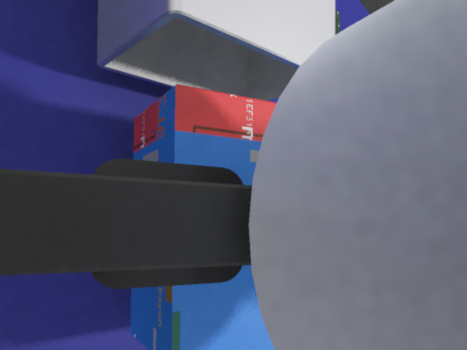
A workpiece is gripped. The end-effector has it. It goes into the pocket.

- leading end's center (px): (239, 116)
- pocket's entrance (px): (220, 74)
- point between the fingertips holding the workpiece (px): (224, 224)
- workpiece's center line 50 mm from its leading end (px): (237, 287)
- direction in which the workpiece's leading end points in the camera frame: [0.01, -1.00, 0.02]
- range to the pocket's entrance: 11.8 cm
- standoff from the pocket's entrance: 11 mm
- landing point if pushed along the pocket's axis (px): (240, 80)
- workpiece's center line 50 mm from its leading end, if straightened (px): (237, 287)
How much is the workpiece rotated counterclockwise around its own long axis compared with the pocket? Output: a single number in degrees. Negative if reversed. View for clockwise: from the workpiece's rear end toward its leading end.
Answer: 13
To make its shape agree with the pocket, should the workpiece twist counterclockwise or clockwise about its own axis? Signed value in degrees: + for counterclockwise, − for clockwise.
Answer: -13
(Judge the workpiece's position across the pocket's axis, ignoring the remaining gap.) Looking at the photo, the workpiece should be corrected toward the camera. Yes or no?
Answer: Yes
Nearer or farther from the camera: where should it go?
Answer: nearer
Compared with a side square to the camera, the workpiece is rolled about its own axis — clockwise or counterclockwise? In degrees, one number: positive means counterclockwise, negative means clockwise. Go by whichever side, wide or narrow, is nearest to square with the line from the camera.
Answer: -31
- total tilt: 0°
